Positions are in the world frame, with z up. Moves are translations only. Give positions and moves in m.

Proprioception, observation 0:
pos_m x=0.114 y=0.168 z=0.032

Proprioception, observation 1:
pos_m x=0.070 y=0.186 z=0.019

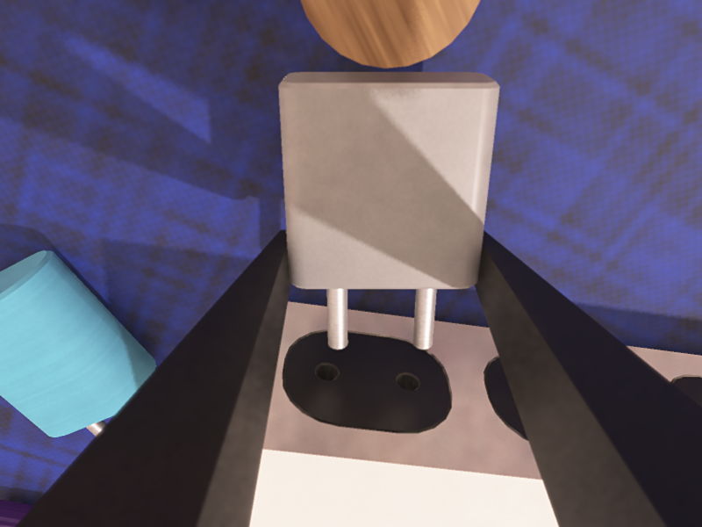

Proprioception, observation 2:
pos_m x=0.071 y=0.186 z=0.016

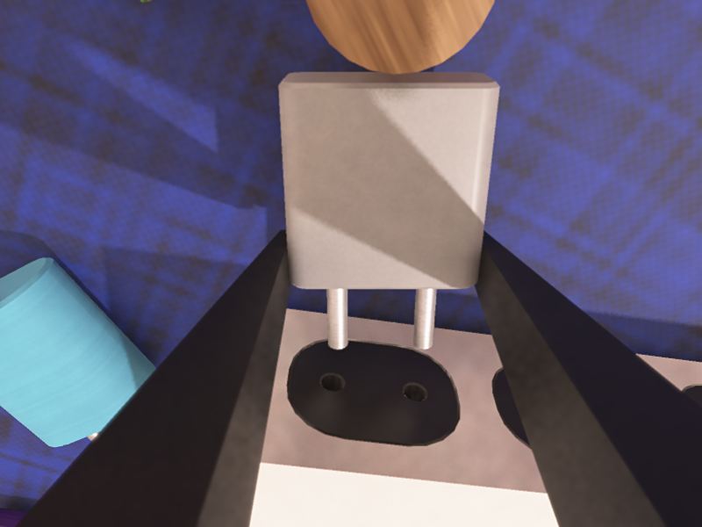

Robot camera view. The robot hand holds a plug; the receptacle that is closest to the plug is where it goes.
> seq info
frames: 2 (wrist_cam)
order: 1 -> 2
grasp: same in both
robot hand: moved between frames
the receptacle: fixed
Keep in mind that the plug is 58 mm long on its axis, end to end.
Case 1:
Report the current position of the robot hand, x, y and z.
x=0.071 y=0.186 z=0.016
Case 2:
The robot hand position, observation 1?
x=0.070 y=0.186 z=0.019
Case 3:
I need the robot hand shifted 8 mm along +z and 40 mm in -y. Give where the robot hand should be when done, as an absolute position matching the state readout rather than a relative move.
x=0.071 y=0.146 z=0.024
